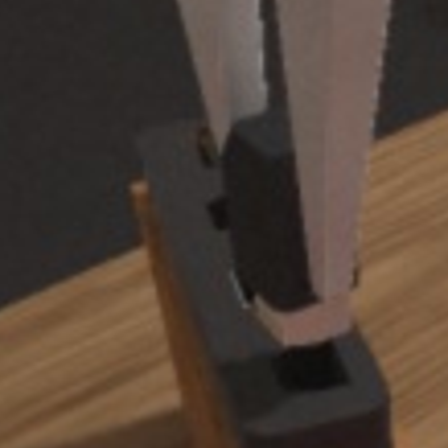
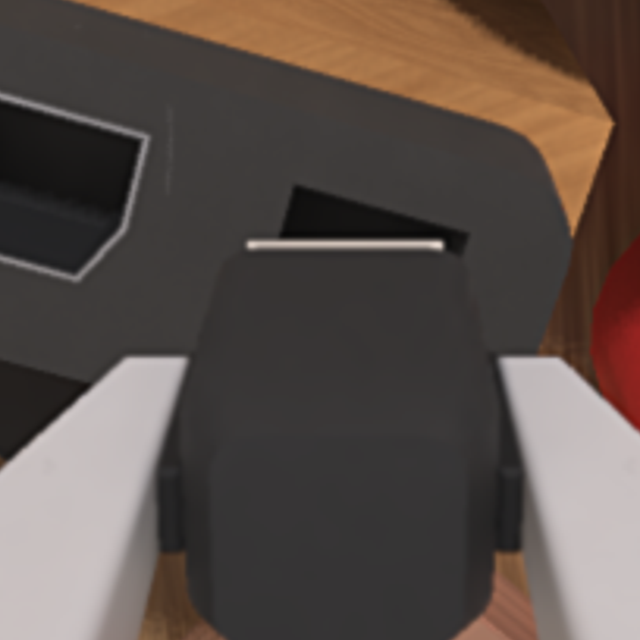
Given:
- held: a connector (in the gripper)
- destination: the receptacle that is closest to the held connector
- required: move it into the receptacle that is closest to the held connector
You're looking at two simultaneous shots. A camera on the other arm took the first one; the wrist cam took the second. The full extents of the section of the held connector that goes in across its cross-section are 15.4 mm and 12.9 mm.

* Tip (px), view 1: [301, 321]
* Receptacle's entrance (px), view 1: [308, 367]
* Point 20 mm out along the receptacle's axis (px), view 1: [297, 283]
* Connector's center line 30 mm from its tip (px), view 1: [288, 182]
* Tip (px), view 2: [345, 317]
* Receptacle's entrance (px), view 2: [361, 278]
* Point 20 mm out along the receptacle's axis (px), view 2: [359, 367]
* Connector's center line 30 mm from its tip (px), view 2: [340, 473]
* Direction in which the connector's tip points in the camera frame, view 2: [0.00, -0.31, 0.95]
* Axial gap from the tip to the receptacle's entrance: 10.3 mm
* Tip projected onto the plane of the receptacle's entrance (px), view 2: [347, 274]
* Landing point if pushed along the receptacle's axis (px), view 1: [307, 363]
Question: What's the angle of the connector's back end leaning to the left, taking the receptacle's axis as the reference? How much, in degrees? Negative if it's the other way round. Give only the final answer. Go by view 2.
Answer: 0
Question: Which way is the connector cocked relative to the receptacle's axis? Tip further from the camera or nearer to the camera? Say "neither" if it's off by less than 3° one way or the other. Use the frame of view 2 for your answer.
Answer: neither
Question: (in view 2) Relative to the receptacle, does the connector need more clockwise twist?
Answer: Yes.
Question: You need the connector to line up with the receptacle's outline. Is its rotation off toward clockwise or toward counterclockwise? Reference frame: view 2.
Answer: It's off toward counterclockwise.
